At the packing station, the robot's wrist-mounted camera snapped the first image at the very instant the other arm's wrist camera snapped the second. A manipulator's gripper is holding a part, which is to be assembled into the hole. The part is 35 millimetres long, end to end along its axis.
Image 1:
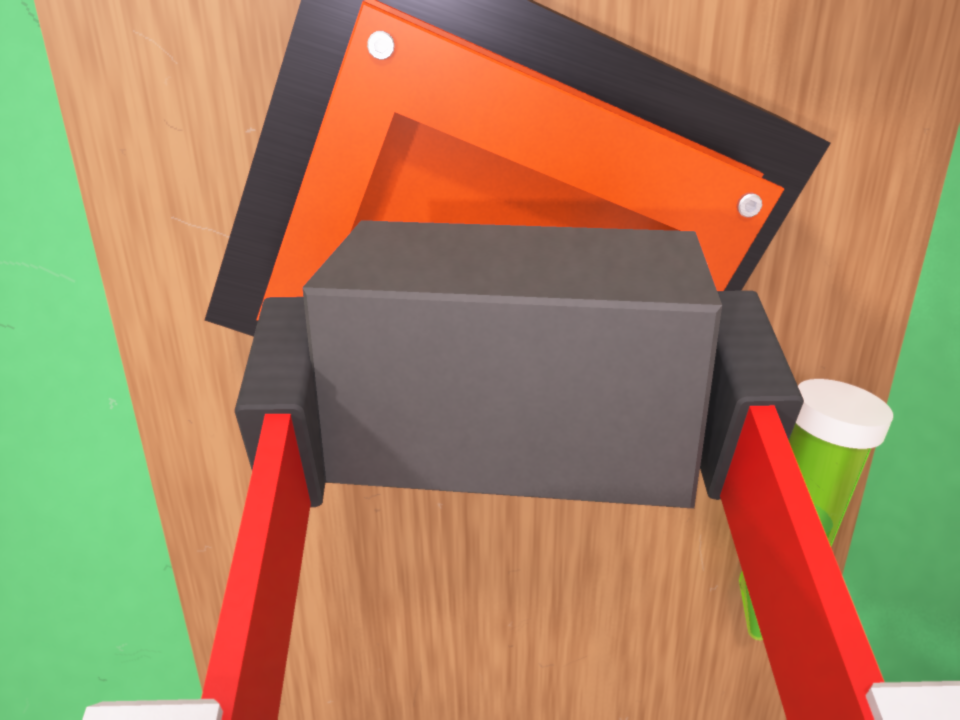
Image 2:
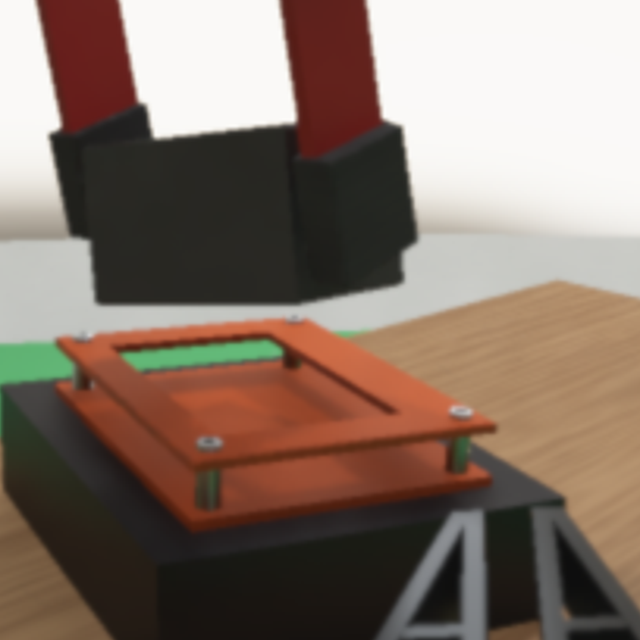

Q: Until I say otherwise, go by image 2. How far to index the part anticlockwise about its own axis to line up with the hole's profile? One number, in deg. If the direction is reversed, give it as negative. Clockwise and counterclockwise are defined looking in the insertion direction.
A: -23
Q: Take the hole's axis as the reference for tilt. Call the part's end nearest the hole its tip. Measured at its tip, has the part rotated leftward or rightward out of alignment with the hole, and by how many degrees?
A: Rightward, 7°
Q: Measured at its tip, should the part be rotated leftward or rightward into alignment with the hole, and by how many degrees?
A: Leftward, 7°
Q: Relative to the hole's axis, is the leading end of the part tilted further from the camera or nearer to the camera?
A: nearer
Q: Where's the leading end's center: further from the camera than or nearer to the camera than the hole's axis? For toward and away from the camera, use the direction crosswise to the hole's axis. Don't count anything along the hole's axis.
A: nearer
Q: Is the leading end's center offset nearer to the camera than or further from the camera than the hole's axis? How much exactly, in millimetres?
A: 1.4 mm nearer
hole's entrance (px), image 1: [510, 268]
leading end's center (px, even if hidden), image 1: [523, 312]
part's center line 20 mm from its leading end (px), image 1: [513, 359]
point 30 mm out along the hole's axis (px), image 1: [528, 331]
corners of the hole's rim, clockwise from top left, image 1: [394, 111], [697, 237], [606, 398], [325, 299]
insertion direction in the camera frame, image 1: [-0.07, -0.47, 0.88]
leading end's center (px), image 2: [245, 295]
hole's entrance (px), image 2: [245, 377]
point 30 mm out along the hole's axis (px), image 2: [251, 243]
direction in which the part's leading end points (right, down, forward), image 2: [0.06, 0.98, 0.20]
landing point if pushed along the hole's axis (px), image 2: [242, 379]
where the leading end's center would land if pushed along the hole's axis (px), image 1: [512, 275]
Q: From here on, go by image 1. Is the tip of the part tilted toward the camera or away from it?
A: away
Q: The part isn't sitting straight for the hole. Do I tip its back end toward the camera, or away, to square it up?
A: Away
